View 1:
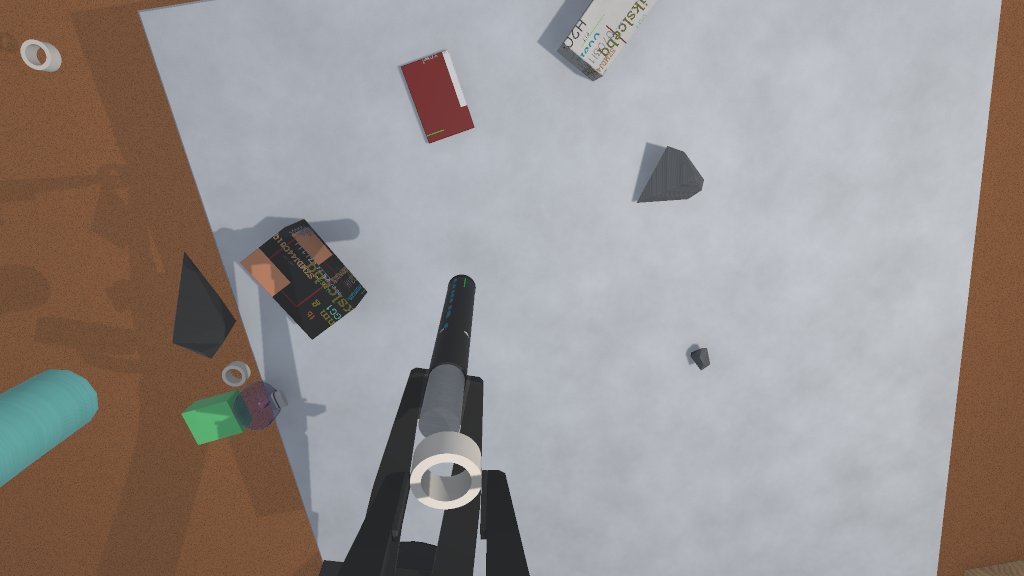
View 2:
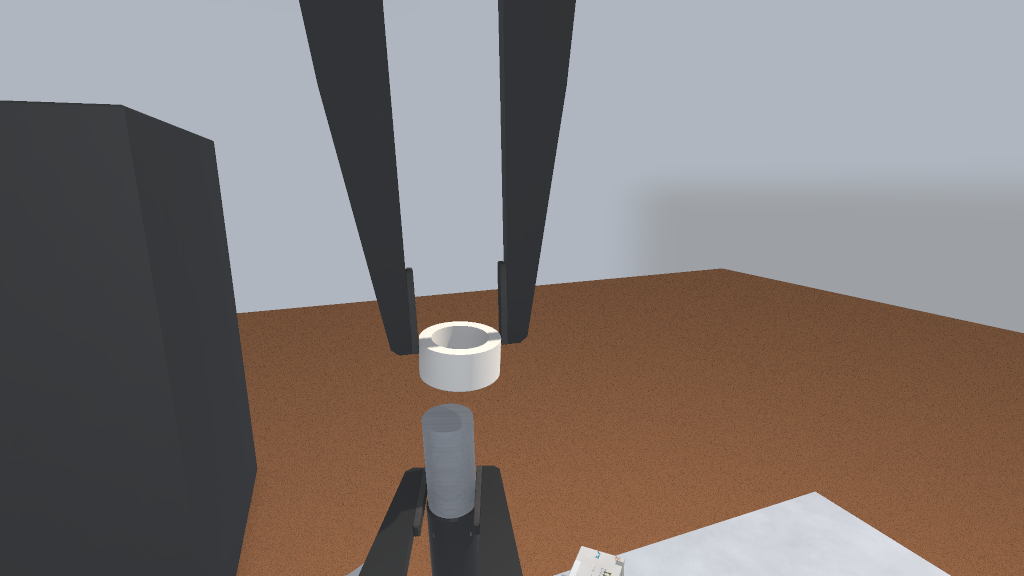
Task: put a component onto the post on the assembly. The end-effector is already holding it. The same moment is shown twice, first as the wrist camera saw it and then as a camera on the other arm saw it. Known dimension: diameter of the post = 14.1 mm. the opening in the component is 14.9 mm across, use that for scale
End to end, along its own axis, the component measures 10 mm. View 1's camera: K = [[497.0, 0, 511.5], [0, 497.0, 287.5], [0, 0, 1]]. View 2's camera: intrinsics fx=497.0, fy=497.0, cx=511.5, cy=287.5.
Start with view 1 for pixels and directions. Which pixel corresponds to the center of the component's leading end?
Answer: (447, 458)
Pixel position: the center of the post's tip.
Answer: (439, 425)
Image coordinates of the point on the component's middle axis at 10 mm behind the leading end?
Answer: (446, 481)
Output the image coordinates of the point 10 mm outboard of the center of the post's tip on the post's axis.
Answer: (436, 445)
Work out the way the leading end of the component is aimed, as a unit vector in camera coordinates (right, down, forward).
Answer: [-0.09, -0.38, 0.92]
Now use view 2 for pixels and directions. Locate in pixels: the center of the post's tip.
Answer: (447, 417)
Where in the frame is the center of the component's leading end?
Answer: (459, 372)
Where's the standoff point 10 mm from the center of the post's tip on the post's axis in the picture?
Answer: (445, 385)
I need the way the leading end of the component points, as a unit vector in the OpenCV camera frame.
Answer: [-0.04, 0.95, 0.31]
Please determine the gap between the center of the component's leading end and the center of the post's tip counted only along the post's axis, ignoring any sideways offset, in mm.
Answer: 14 mm
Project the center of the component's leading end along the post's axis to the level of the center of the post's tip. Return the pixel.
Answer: (462, 418)
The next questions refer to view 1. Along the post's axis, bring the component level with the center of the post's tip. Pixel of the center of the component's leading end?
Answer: (451, 429)
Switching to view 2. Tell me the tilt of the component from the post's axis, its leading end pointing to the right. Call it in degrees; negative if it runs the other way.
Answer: -3
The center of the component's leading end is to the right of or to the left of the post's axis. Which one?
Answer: Right
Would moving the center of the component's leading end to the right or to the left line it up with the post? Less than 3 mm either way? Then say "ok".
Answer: Left
